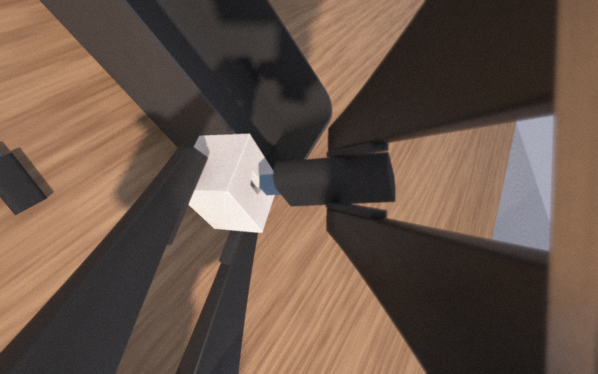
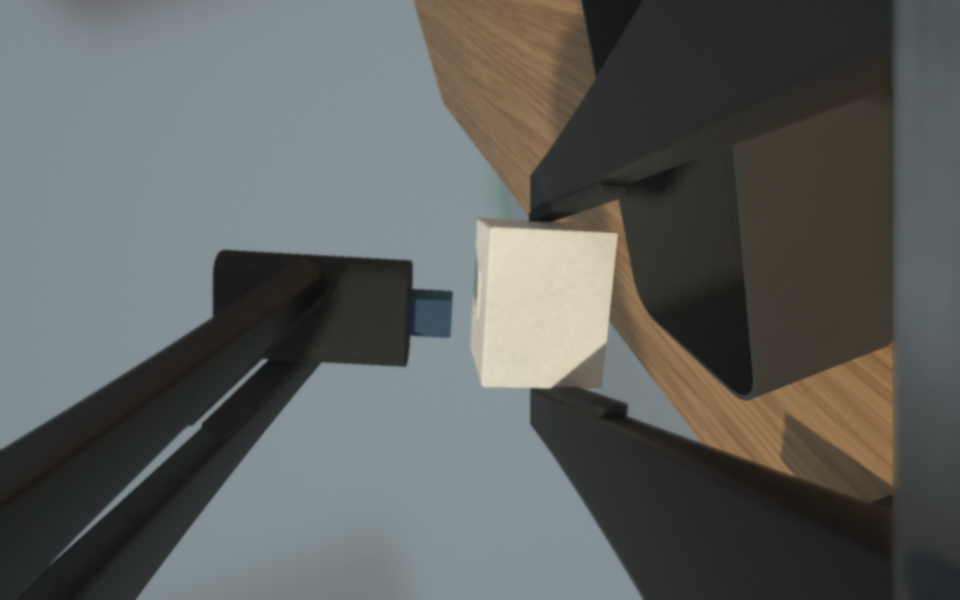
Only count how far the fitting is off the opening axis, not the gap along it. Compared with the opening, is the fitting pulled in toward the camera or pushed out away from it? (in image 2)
Pulled in
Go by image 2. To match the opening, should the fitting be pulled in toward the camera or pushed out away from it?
Pushed out
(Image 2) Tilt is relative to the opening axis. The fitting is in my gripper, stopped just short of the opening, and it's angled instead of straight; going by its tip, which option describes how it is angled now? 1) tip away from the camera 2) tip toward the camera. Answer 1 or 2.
2
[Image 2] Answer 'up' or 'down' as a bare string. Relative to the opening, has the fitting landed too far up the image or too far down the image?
down
